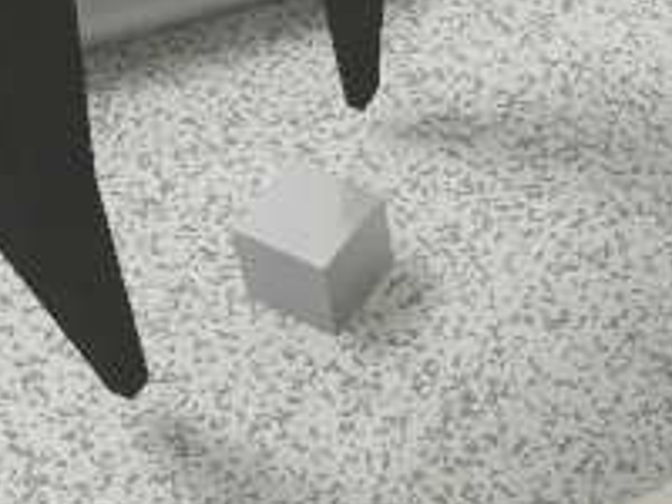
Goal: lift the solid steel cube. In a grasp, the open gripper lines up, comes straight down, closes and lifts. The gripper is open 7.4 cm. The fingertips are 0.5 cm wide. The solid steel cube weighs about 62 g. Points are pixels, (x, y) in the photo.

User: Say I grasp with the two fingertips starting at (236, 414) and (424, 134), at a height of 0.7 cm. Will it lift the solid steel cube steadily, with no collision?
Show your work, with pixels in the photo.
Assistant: Way in: clear.
The fingers overlap it by 1.3 cm from their tips.
Width at the pads: 2.0 cm
Once gripped, the pads press on it about 5° from head-on.
Weight: about 62 g
Center of mass: (315, 247), 0.4 cm horizontally from the middle of where it's gripped
The pads can hold that.
Answer: Yes
